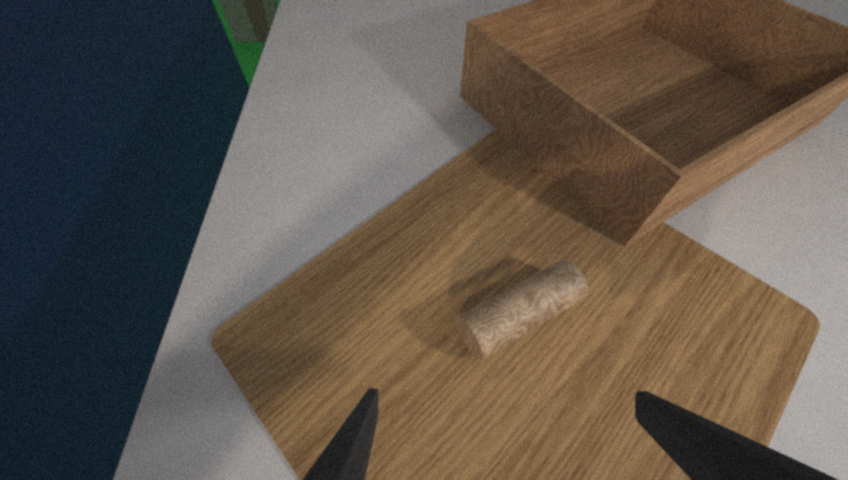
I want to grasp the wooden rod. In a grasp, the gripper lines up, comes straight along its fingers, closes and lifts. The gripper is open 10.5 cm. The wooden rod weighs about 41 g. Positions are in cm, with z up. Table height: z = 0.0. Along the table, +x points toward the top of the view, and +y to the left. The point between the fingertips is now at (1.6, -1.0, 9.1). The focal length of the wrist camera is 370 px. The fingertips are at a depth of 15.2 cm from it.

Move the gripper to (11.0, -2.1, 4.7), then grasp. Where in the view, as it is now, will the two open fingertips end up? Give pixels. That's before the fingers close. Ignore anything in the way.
(412, 261) and (573, 262)

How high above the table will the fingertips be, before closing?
4.7 cm

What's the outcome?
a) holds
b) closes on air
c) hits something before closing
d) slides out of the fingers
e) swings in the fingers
b
